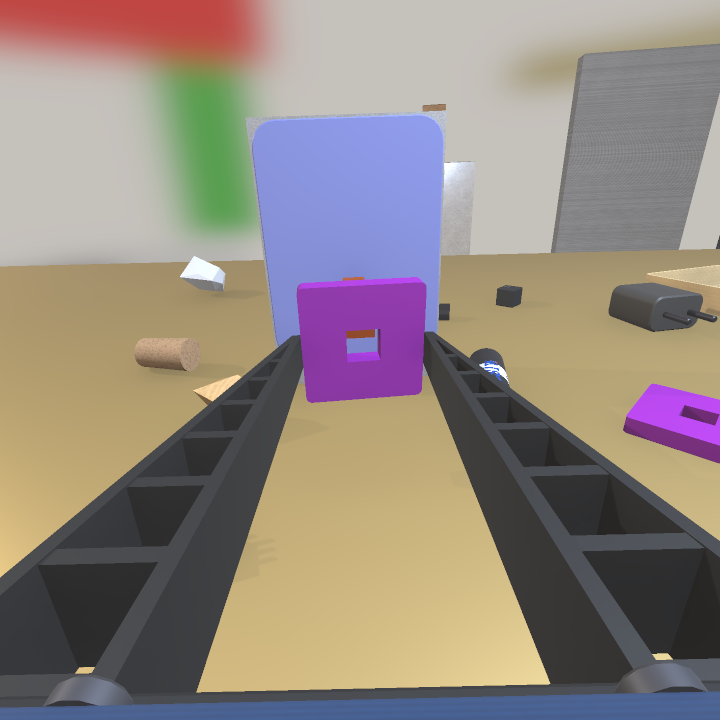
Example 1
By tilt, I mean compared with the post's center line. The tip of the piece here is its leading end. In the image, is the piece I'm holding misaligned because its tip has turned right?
No

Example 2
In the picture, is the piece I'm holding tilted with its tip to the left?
Yes

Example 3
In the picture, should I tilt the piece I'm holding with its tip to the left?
No

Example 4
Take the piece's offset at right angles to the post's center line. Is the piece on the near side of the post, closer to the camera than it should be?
No

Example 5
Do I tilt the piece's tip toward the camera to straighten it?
No.

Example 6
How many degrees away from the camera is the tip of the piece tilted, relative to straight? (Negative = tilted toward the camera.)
-3°

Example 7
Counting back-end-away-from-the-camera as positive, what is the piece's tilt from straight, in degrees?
3 degrees
